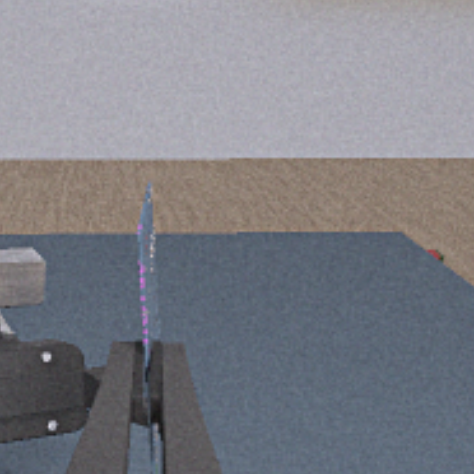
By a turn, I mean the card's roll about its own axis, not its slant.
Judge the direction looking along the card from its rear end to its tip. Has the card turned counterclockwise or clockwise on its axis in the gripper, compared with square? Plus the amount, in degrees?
Counterclockwise, 4.7 degrees

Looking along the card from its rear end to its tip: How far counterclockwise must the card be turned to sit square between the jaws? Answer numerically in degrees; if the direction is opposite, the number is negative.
-4.7
